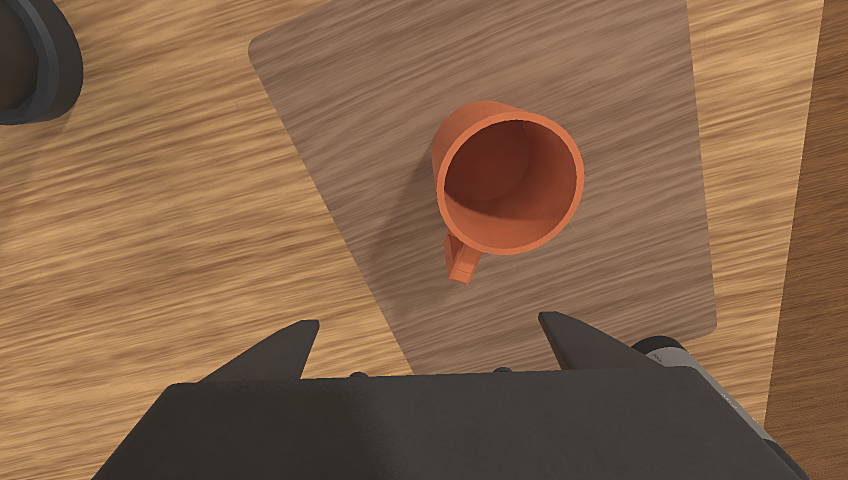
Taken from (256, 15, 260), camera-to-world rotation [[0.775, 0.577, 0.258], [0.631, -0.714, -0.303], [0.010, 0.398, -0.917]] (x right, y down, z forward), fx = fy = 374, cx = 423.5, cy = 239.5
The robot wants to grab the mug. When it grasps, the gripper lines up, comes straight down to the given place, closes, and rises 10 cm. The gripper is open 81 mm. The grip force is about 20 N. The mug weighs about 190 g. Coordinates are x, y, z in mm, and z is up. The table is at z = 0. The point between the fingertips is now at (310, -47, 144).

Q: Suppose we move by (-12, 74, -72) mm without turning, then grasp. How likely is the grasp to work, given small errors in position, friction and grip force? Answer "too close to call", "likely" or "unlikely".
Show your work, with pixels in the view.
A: Open fingertips: (419, 119) and (588, 112)
Their height above the table: 72 mm
Way in: clear.
The fingers overlap it by 15 mm from their tips.
They meet a corner or a slope.
That's too steep for friction to hold.
Answer: unlikely
